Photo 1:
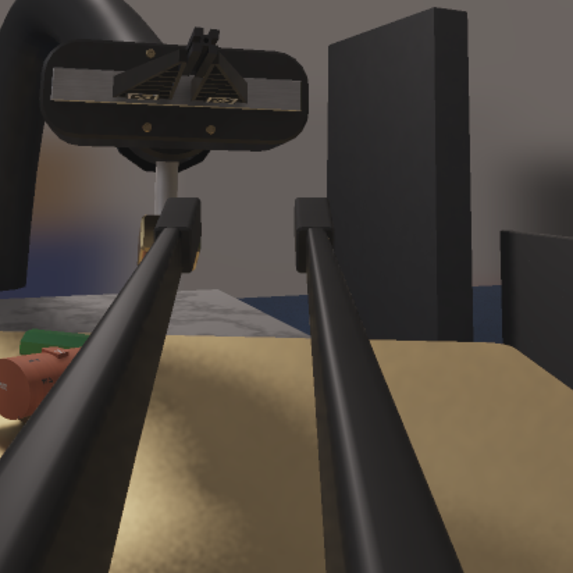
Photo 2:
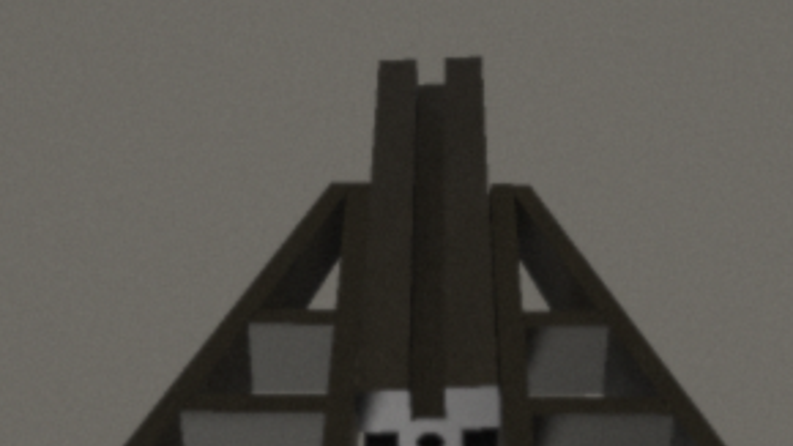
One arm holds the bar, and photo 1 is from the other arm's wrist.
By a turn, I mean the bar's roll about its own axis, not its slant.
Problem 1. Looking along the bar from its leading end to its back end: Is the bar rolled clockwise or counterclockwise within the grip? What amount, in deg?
clockwise, 4°
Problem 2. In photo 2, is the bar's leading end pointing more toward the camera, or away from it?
away
